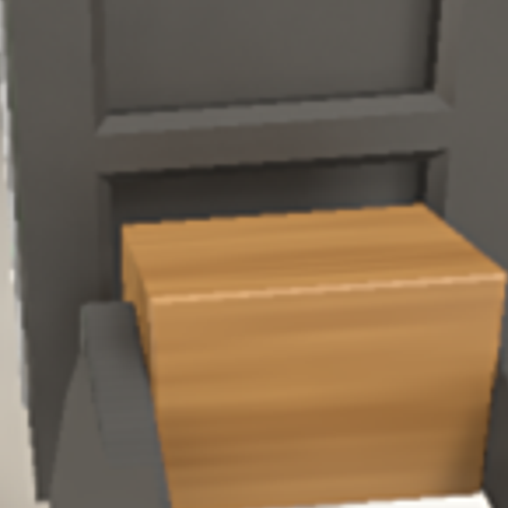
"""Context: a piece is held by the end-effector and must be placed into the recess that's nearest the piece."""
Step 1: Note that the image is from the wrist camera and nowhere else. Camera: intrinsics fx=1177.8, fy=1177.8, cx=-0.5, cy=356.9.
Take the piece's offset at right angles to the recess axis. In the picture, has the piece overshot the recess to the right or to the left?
It has overshot to the left.
